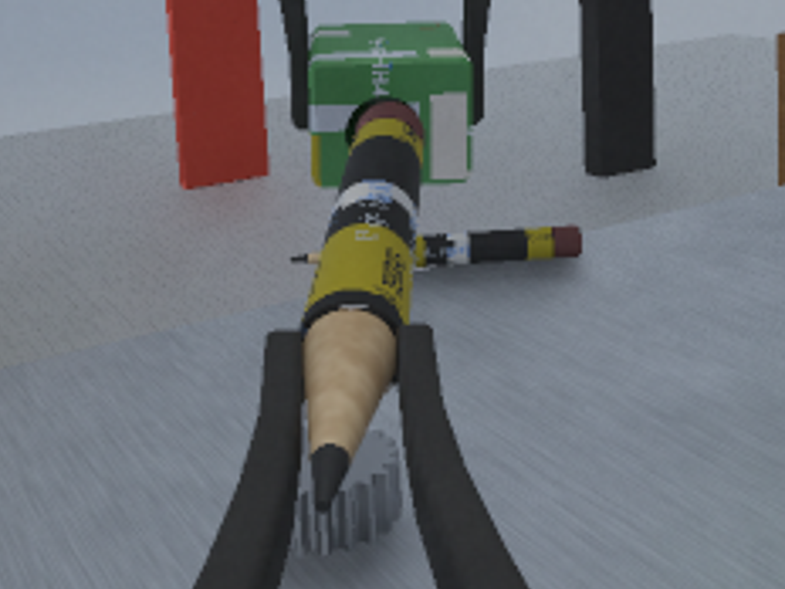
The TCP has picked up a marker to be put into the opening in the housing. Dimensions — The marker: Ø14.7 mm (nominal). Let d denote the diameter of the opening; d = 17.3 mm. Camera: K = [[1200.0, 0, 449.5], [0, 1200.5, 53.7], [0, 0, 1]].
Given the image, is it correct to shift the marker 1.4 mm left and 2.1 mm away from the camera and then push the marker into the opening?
No. Swing the marker's rear end 5.6° right, pivoting on its leading end. Then make that move, and push it straight in.

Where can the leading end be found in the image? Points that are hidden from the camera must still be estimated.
[390, 133]

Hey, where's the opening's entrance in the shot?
[384, 134]

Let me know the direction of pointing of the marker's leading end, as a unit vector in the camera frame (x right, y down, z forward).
[0.00, -0.21, 0.98]

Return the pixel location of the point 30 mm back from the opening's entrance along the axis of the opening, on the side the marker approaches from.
[390, 175]

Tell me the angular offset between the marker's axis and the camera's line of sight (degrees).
16.5°

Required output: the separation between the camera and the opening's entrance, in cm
26.7 cm

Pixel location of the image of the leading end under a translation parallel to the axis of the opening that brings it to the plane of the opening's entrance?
[388, 124]

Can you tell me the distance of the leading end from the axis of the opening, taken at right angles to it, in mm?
2.5 mm
